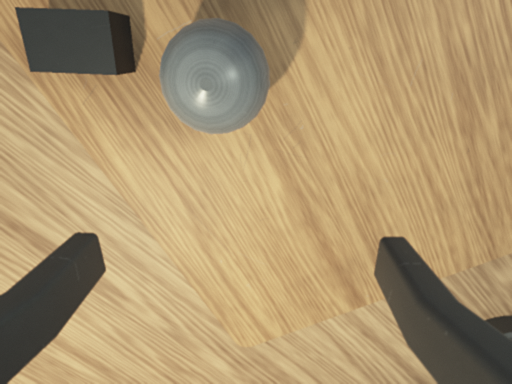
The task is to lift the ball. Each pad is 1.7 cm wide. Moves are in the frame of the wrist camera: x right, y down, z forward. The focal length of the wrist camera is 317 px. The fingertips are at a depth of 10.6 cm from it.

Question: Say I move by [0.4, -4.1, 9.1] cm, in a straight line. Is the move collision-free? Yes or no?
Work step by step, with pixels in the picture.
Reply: Path of the gripper's tip: [237, 255] to [251, 160]
Height above the table: 16.2 cm to 6.2 cm
Nothing is in the way.
Answer: Yes

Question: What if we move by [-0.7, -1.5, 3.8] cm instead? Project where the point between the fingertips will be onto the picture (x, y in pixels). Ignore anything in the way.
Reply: [227, 205]

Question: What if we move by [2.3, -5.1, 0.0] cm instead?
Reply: [305, 102]

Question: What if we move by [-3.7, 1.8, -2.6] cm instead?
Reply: [83, 346]

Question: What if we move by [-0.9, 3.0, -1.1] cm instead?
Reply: [203, 364]

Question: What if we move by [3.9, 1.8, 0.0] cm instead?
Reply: [353, 310]

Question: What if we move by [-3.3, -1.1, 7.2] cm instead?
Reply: [186, 210]

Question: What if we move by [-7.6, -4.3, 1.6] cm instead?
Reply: [42, 135]

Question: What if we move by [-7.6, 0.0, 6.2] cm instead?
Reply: [101, 232]
